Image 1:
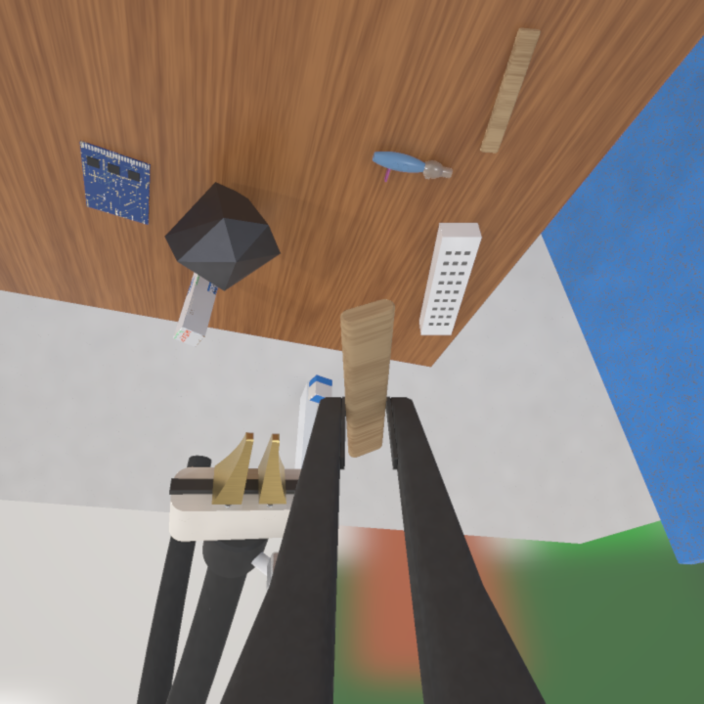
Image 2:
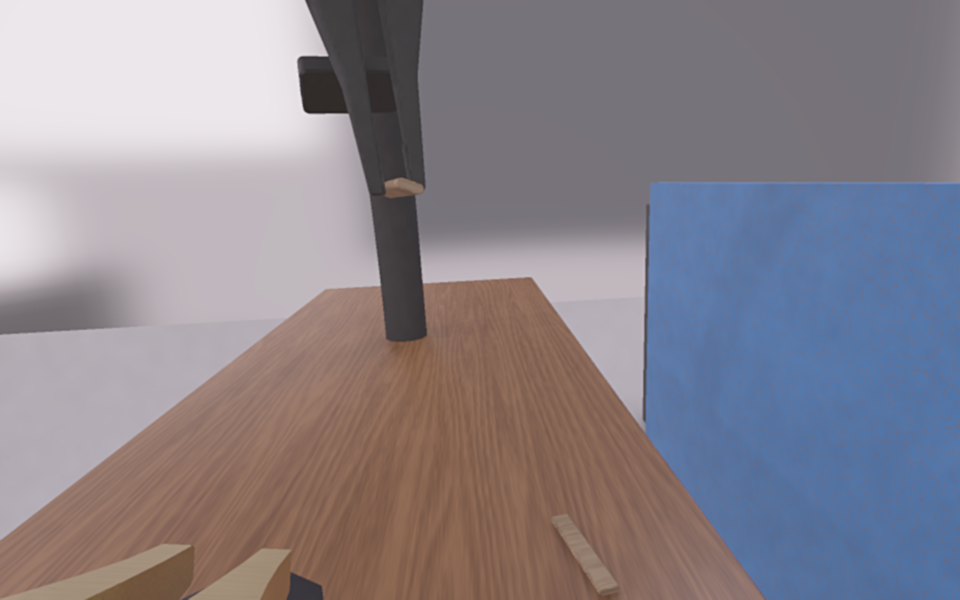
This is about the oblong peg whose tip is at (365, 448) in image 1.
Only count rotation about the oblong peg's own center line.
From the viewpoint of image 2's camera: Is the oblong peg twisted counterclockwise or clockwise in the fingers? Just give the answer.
Clockwise
